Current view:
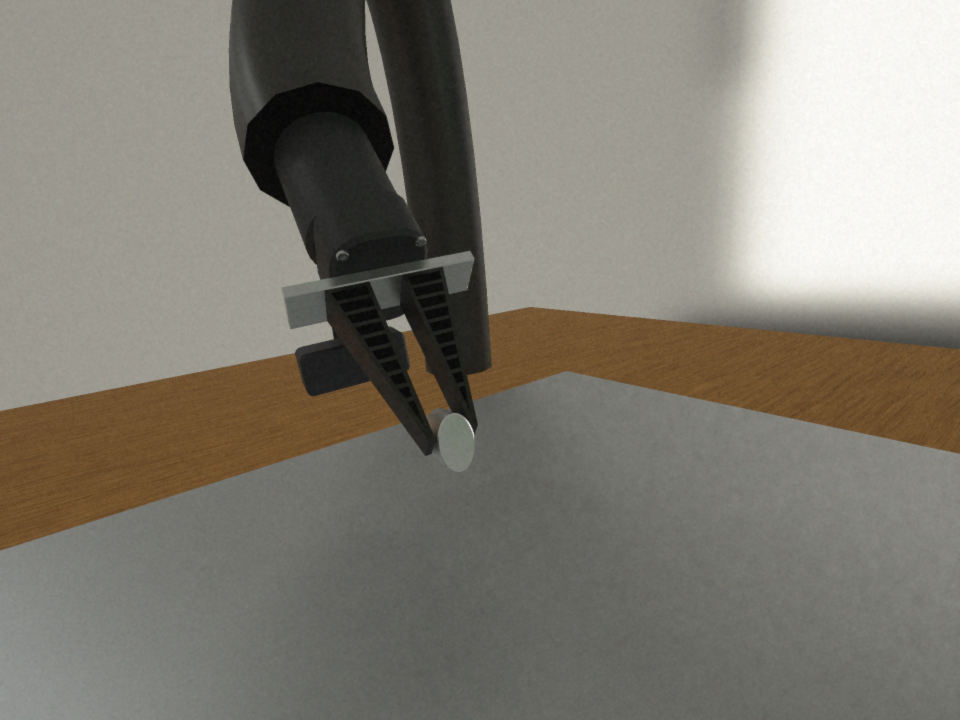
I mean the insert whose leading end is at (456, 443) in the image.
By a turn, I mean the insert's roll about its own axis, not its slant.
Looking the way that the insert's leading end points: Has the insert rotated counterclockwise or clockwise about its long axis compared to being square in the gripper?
Counterclockwise
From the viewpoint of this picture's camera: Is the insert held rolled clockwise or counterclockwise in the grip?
Clockwise
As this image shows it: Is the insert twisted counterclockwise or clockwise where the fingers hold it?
Clockwise
